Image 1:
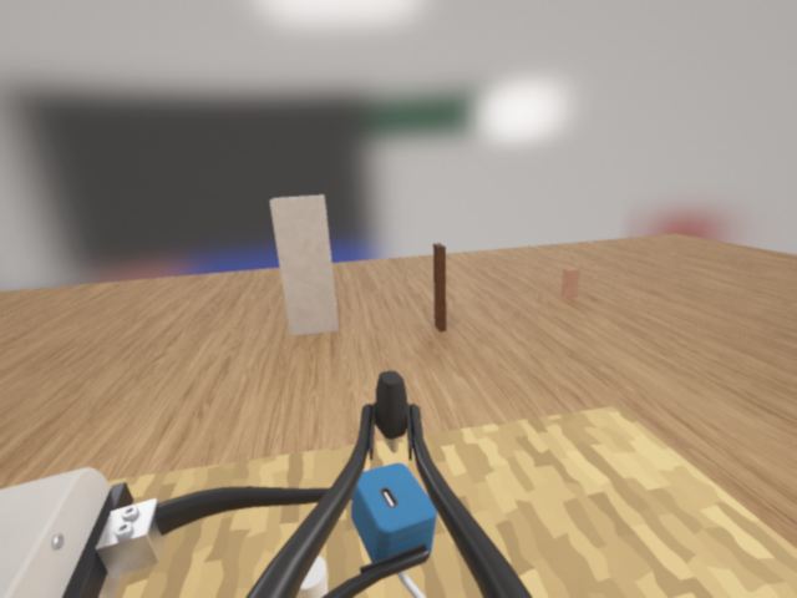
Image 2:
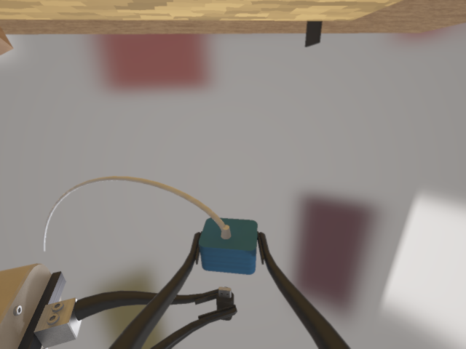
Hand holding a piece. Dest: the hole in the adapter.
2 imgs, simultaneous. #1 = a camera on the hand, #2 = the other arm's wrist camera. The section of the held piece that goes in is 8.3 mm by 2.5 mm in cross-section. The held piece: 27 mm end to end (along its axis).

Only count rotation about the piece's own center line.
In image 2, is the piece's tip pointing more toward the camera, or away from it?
Toward
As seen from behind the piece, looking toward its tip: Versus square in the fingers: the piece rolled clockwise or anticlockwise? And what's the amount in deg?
Anticlockwise, 25.7°
